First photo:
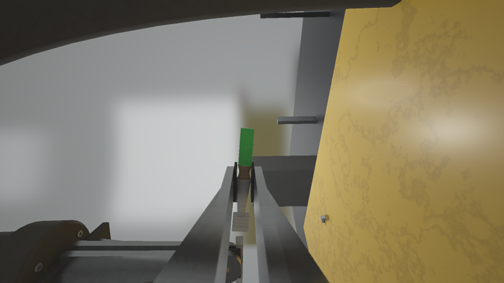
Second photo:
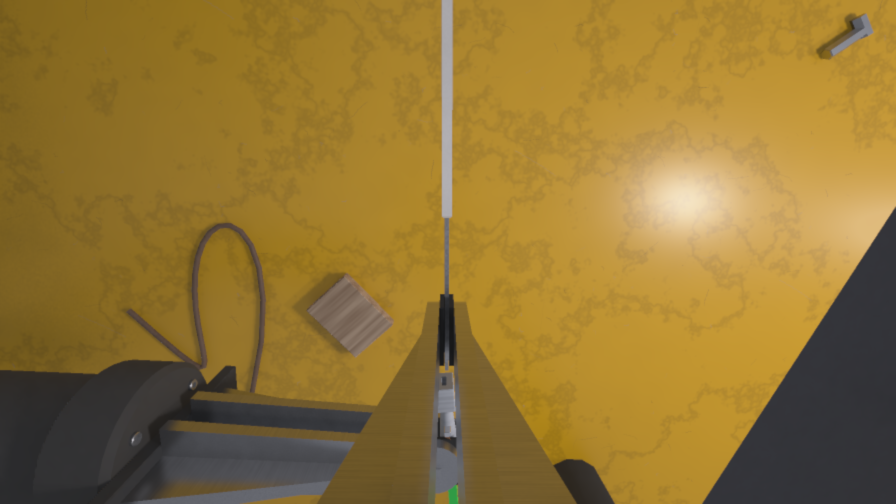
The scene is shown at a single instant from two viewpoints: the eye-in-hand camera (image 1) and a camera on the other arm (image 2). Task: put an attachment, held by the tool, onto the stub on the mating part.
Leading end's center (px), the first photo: (240, 229)
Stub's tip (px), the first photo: (239, 236)
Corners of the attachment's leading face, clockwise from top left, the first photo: (232, 225), (248, 226), (248, 232), (231, 231)
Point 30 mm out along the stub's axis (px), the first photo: (240, 197)
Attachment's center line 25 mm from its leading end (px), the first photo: (242, 194)
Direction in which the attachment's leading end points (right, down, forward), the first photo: [-0.07, 0.99, 0.08]
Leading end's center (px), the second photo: (444, 380)
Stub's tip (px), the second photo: (446, 366)
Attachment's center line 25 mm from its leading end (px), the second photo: (448, 430)
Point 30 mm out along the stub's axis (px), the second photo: (446, 430)
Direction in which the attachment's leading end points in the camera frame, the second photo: [-0.07, -0.96, -0.28]
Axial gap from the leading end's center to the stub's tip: 6.6 mm
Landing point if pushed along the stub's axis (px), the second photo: (444, 366)
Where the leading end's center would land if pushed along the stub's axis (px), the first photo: (239, 237)
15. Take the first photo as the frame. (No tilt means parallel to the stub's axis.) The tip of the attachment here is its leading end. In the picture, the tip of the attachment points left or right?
left
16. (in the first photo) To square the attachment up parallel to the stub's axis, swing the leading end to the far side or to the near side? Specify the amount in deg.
Far side, 4°
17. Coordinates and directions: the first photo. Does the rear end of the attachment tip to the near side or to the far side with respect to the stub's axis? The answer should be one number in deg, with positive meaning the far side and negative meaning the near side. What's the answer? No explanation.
4
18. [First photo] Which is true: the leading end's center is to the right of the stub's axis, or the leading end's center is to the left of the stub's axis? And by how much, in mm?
Right, 0.3 mm
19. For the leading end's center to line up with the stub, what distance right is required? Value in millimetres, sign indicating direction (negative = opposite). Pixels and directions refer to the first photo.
-0.3
